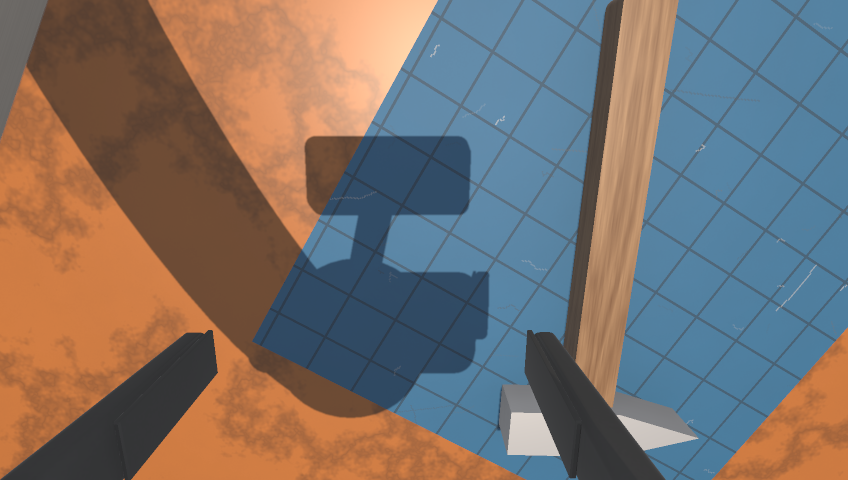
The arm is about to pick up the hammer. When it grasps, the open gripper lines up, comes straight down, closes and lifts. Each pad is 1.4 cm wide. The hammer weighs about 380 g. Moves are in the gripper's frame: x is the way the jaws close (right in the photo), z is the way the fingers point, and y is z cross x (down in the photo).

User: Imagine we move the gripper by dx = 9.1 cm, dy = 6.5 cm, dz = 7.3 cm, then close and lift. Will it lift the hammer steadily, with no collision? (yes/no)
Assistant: no
